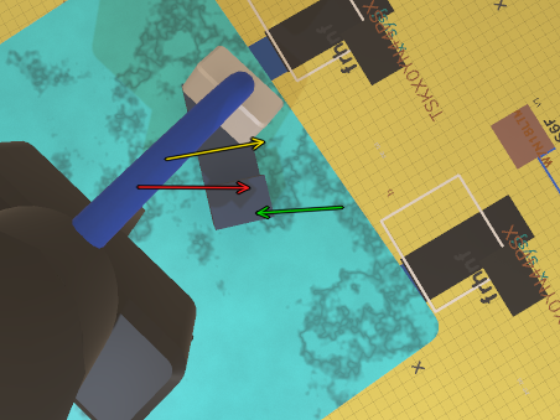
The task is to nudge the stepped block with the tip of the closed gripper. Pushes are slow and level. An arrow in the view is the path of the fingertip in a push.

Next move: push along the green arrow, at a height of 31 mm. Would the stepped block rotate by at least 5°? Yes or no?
Yes
